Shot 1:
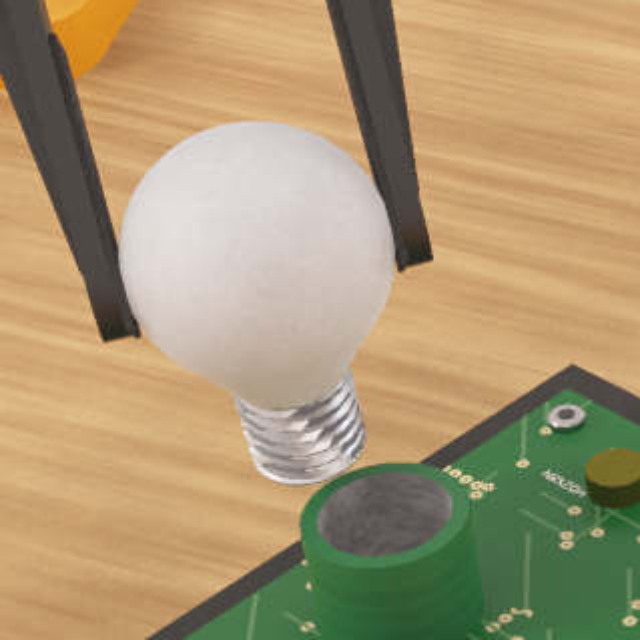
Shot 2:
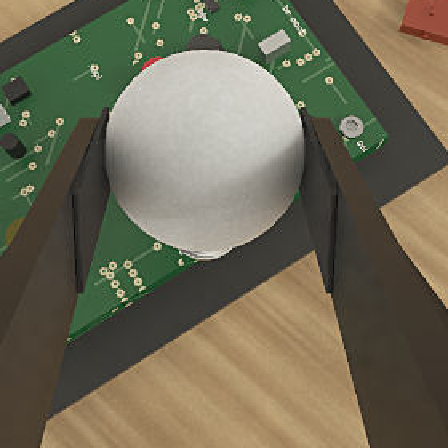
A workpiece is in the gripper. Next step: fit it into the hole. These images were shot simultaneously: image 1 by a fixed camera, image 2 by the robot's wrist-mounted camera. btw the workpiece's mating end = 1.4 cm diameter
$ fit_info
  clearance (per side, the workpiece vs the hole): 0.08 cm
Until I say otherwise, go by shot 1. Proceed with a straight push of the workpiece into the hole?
Not yet. Tilt the workpiece's upper end 3° right and 8° farther from the camera, pivoting on its leading end. Move the workpiece 7 mm right and 14 mm closer to the camera. Then slide it straight in.
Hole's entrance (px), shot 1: x=385, y=513
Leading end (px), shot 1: x=309, y=447
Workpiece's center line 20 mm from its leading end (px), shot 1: x=278, y=328
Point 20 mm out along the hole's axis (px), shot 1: x=362, y=376
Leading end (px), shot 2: x=204, y=225
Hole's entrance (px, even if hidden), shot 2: x=171, y=151
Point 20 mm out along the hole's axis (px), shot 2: x=160, y=116
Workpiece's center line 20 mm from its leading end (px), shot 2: x=204, y=181
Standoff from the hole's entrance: 1 mm
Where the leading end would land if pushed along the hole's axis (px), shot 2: x=205, y=226
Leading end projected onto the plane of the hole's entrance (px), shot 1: x=311, y=454
